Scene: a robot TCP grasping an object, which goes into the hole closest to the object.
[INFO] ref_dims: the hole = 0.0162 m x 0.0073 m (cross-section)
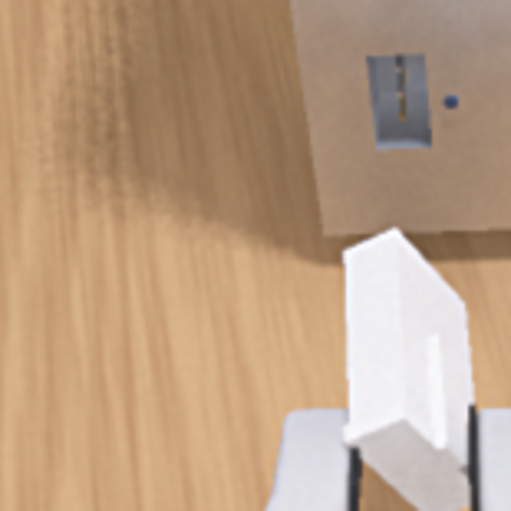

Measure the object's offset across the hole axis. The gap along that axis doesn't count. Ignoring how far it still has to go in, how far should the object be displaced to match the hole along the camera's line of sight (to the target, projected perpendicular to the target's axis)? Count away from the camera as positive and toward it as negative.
-1.9 mm

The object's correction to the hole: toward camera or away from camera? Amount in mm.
Toward camera, 1.9 mm.

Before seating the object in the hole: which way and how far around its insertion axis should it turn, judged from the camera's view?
clockwise 27°

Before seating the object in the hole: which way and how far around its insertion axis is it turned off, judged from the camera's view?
counterclockwise 27°

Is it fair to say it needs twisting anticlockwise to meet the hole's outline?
No

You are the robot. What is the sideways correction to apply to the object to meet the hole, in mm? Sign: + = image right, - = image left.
-1.2 mm

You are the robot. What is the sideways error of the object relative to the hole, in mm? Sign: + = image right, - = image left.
+1.2 mm

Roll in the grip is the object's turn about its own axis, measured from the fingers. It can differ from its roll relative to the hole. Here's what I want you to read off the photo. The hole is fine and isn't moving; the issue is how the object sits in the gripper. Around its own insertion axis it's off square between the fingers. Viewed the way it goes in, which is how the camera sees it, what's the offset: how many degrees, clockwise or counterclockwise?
30 degrees counterclockwise

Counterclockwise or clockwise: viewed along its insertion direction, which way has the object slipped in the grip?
It has slipped counterclockwise in the grip.

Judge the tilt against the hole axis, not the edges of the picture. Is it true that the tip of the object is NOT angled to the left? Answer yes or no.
no
